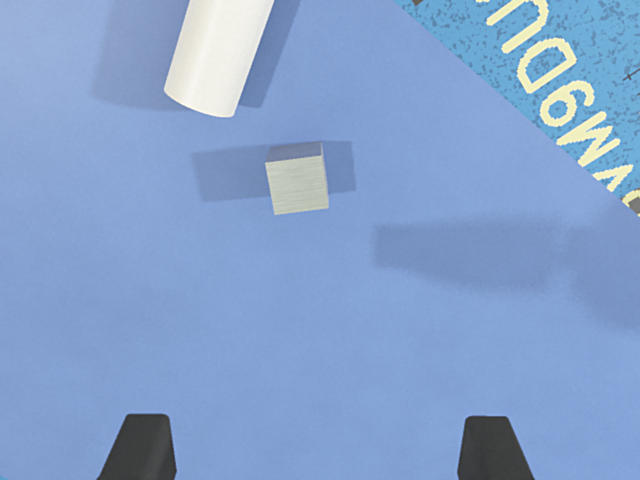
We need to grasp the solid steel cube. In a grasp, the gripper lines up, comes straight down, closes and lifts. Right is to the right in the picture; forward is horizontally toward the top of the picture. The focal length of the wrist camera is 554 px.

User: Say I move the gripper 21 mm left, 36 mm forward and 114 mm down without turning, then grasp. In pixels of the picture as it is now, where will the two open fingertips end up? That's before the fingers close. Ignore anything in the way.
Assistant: (180, 162) and (354, 163)

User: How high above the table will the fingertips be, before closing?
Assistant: 7 mm

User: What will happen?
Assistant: It's held firmly, and lifts cleanly.
